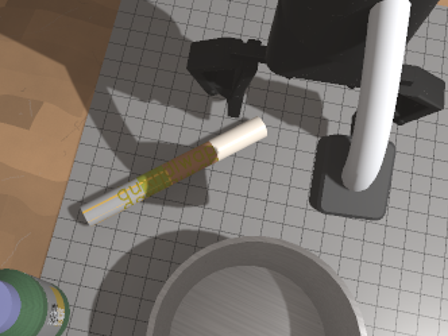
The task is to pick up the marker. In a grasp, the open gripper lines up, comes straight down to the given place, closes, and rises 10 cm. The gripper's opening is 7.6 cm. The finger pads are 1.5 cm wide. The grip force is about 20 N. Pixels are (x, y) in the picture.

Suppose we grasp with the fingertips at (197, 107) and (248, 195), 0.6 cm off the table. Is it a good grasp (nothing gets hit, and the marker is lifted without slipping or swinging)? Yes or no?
Yes
